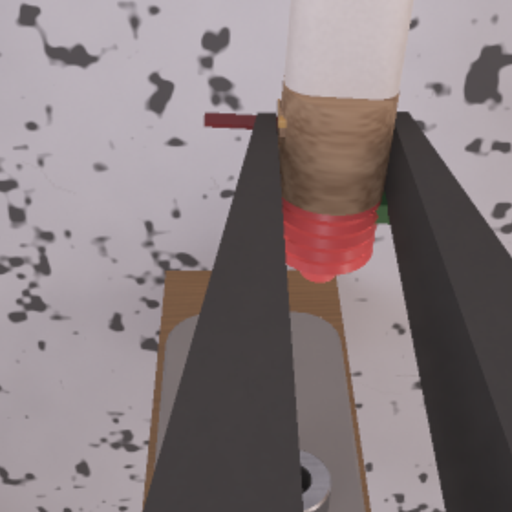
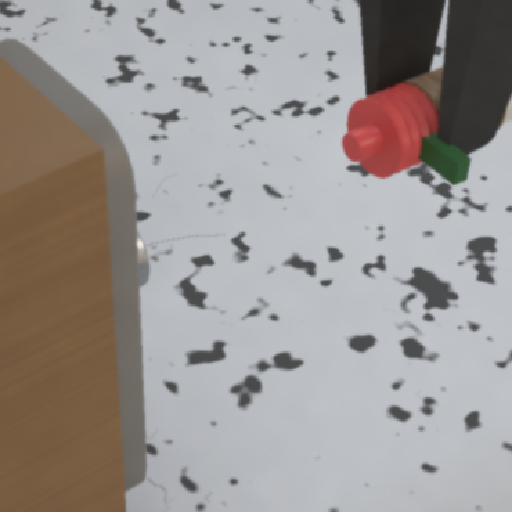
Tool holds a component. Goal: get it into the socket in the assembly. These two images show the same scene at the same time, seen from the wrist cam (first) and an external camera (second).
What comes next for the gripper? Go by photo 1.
Swing the component's rear end 2° to the left and 2° nearer to the camera, pivoting on its tip. Shift the component 1.7 mm to the left. Then guide it straight in.
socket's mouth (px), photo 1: [292, 479]
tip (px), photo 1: [318, 271]
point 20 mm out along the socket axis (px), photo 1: [297, 401]
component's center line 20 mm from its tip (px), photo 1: [332, 154]
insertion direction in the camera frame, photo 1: [-0.05, 0.84, 0.55]
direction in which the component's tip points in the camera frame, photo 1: [-0.10, 0.86, 0.51]
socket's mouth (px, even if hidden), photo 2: [127, 246]
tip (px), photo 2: [351, 147]
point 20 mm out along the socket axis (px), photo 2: [224, 200]
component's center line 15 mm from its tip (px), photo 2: [414, 121]
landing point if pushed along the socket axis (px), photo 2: [133, 253]
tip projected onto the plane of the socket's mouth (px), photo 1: [302, 478]

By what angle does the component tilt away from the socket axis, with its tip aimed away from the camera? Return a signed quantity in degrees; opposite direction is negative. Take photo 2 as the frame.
0

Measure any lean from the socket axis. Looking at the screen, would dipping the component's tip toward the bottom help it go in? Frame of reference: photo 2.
Yes
